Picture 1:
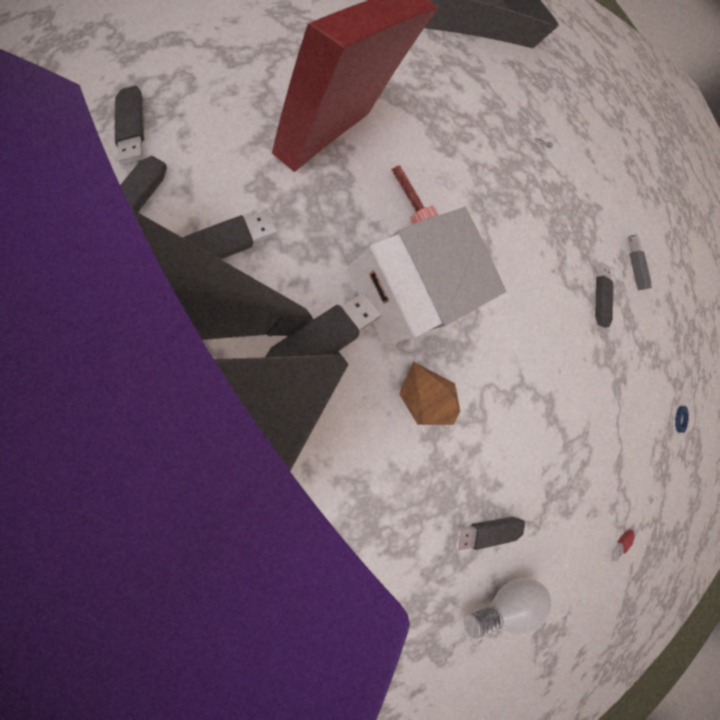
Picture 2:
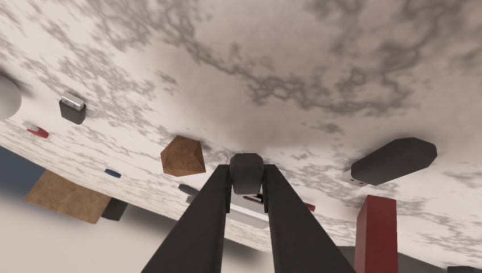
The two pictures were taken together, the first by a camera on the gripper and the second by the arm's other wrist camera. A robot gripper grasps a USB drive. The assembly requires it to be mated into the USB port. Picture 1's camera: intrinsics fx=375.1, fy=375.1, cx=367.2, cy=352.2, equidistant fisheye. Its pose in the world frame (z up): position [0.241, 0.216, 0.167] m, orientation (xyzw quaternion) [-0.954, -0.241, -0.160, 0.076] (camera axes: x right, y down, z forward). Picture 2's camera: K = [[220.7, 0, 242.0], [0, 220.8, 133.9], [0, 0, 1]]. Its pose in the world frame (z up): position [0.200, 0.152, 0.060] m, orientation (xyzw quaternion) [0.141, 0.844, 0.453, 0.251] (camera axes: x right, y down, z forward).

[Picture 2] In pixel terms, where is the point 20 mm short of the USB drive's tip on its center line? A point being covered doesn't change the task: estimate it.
(246, 182)

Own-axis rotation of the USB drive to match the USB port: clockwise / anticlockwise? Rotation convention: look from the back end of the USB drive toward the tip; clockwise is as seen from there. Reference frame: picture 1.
clockwise

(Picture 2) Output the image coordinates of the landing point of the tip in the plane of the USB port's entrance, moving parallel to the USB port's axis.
(245, 195)

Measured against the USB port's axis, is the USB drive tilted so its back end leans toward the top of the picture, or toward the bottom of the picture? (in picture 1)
down

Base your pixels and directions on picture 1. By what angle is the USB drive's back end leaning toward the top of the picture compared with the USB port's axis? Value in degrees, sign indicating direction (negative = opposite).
-7

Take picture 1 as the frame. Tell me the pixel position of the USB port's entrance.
(378, 287)

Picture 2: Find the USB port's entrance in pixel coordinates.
(254, 196)

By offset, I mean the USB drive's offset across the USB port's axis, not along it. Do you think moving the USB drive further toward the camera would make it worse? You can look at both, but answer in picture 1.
Yes

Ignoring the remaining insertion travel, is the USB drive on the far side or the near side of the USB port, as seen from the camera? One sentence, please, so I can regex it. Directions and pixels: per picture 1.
It is on the near side.

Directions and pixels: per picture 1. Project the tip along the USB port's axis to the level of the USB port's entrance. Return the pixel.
(385, 298)

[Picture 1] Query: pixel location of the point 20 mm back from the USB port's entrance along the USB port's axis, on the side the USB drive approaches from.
(337, 306)

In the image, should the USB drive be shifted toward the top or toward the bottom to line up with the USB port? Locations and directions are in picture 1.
Toward the top

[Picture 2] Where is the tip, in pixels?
(246, 192)

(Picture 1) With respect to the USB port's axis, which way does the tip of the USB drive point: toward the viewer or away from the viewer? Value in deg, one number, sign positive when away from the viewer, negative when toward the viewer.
-1

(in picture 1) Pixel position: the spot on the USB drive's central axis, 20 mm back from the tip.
(332, 331)

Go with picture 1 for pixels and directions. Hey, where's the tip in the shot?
(371, 305)

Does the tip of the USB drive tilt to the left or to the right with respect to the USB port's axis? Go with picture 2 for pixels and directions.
right

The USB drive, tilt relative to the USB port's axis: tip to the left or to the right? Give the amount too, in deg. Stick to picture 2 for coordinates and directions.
6° right

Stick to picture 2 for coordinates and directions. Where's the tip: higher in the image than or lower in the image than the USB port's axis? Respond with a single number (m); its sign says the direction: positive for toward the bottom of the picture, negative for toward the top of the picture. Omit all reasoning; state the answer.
-0.0006
